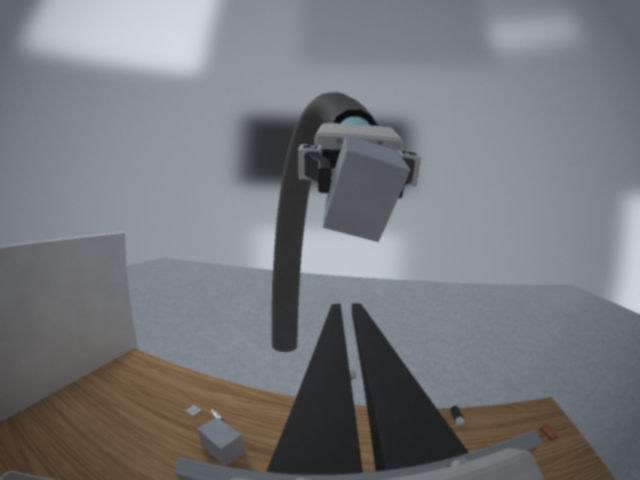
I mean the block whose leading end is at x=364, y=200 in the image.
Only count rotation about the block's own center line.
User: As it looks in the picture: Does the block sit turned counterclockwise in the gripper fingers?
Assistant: no
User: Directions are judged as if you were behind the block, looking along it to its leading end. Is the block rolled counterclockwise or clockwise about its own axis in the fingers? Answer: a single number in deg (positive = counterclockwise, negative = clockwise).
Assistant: 14
